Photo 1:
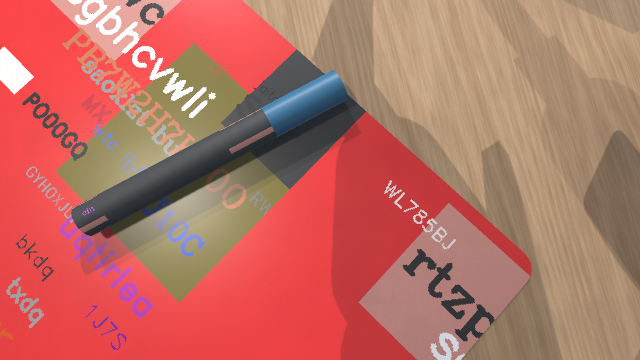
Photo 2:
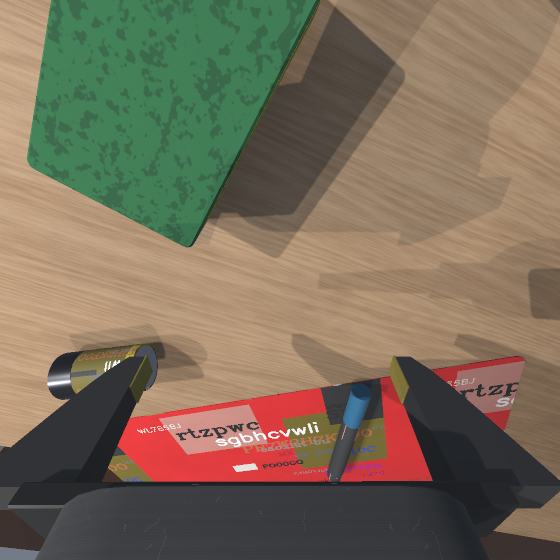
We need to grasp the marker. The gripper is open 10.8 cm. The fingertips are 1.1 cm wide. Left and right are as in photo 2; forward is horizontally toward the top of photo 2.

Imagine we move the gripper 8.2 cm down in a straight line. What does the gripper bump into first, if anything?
The table
